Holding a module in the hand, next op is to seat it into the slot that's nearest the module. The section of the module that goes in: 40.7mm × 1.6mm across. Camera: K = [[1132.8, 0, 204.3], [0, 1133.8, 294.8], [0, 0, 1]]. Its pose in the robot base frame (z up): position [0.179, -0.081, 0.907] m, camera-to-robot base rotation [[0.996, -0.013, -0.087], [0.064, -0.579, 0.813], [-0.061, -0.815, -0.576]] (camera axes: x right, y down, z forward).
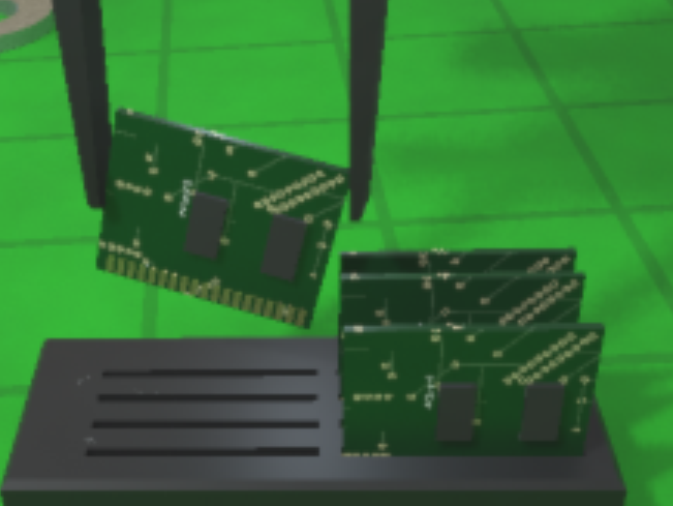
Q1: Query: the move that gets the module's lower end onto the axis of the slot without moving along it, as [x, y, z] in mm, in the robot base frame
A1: [0.2, 0.0, 0.0]

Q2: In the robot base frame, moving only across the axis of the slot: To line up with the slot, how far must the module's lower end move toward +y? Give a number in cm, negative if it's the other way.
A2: 0.00

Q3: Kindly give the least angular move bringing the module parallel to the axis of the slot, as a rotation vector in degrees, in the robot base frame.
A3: [0, -13, 0]

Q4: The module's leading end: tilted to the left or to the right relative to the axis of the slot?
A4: Left

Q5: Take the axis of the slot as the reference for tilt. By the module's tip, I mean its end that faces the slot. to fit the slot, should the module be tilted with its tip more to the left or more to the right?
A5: right

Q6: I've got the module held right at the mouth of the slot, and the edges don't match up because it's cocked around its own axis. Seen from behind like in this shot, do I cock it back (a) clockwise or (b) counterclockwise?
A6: b

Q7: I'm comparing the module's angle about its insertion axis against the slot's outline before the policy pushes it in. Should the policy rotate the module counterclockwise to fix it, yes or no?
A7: Yes.

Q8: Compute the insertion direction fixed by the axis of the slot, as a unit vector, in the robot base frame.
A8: [0.00, 0.00, -1.00]

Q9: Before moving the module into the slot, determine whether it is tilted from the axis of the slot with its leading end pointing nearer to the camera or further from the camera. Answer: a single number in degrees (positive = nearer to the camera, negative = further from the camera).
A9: -2

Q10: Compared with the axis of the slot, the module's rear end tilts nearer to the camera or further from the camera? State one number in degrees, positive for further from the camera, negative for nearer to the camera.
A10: -2
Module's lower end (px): (202, 297)
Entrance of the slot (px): (209, 373)
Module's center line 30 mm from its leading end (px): (230, 154)
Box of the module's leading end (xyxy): [96, 265, 309, 330]
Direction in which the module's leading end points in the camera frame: [-0.16, 0.79, 0.59]
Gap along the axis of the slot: 1.78 cm
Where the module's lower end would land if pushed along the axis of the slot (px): (208, 373)
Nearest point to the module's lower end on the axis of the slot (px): (203, 297)
